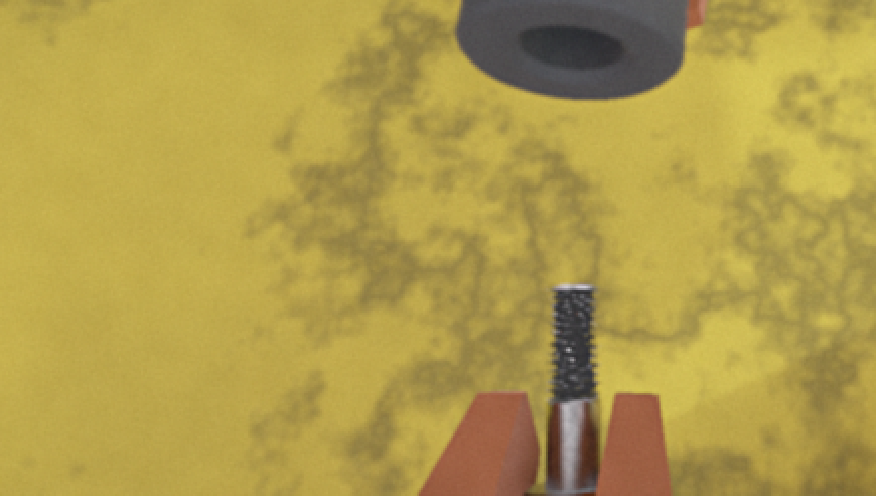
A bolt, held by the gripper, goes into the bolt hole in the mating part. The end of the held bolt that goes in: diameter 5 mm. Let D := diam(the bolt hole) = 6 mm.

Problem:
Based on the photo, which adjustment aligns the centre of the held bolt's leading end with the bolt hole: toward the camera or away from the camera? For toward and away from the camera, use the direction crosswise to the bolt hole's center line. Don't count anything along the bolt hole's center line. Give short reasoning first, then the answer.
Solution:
Tip at (574, 285), bolt hole at (571, 56)
Gap along the axis ≈ 1.7 mm
Pushed straight in, it lands at (576, 266)
Its miss has a component of 197.0 px away from the camera
Scale that way ≈ 4.59 px/mm
Offset = 197.0 / 4.59 = 42.9 mm
Answer: Toward
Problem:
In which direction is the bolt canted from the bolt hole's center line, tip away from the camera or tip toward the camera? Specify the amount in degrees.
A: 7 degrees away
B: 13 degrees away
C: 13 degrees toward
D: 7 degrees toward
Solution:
C
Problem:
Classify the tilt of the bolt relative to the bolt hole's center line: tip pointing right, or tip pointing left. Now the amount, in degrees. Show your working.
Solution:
Tip at (574, 285)
10 mm back along its center line: (573, 401)
If it were straight, that would be at (560, 400)
The difference has a component of 13.3 px right
At about 11.54 px/mm, that's 13.3 / 11.54 = 1.2 mm
Its back end leans asin(1.2 / 10) = 7° that way, so its tip points left
Answer: Left, 7 degrees
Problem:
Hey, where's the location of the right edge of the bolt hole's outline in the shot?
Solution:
(623, 61)
